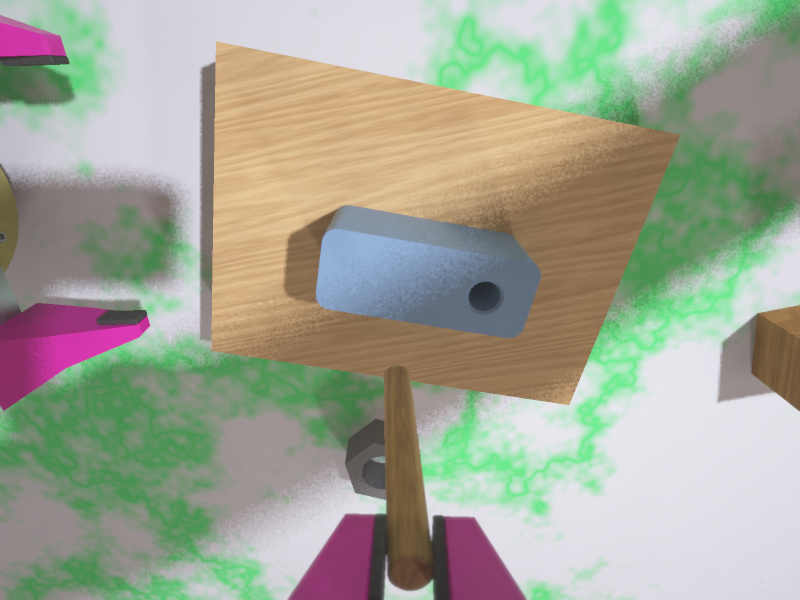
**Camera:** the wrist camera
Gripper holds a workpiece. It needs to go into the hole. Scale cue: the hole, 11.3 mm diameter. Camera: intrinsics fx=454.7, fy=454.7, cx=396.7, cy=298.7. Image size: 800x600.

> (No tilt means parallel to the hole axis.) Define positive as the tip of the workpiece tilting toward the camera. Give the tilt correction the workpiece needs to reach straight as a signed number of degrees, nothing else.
3
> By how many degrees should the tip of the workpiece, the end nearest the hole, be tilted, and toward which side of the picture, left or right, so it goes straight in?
3° to the right
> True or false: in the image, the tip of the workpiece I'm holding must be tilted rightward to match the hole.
True
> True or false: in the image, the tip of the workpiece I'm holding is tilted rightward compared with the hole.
False
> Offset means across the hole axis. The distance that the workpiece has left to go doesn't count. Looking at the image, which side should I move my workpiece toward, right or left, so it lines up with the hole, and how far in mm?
Right, 34.1 mm
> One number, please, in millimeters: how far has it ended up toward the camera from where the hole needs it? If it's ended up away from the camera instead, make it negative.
-14.0 mm
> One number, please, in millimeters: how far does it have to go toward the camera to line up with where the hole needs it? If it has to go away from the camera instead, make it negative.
+14.0 mm
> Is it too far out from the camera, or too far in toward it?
Too far out from the camera, 14.0 mm.
